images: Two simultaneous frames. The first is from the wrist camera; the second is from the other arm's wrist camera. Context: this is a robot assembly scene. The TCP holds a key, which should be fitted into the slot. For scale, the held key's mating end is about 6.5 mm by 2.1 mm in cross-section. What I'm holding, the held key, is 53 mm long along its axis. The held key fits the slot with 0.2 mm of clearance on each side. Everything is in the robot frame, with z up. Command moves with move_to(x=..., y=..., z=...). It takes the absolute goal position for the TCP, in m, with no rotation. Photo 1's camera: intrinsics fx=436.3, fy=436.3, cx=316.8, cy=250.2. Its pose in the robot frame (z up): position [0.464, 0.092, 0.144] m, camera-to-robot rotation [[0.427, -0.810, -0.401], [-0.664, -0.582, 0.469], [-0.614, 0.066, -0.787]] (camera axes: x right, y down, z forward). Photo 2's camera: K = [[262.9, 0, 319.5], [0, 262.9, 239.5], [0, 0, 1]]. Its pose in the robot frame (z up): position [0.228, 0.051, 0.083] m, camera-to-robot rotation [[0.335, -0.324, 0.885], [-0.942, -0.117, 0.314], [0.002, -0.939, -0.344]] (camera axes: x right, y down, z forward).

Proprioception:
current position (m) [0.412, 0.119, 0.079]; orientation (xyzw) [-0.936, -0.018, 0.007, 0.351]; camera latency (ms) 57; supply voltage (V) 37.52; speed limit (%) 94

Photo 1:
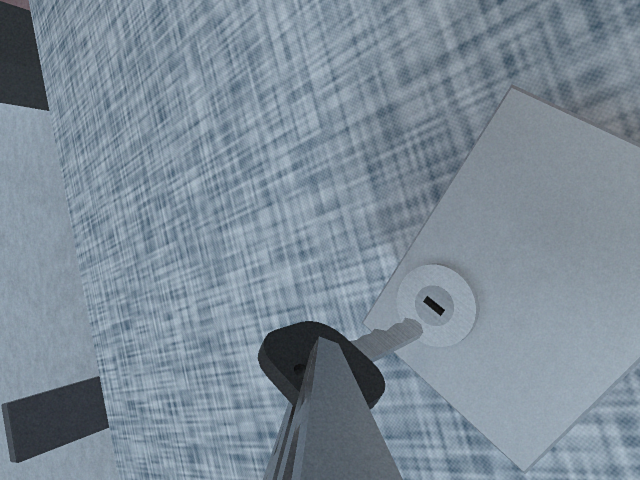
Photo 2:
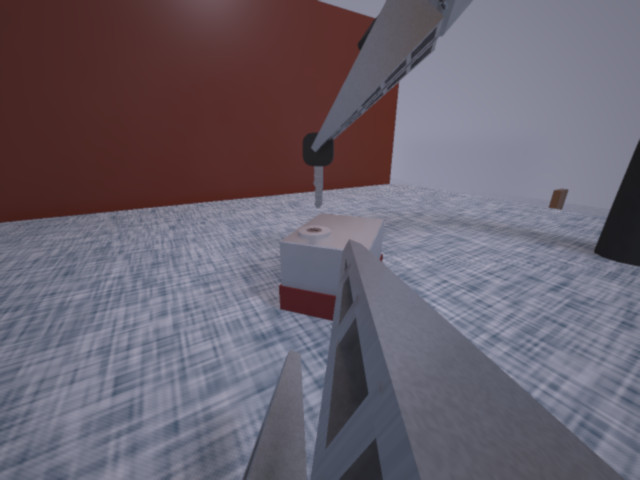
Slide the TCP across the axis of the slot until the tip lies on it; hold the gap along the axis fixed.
move_to(x=0.412, y=0.122, z=0.079)
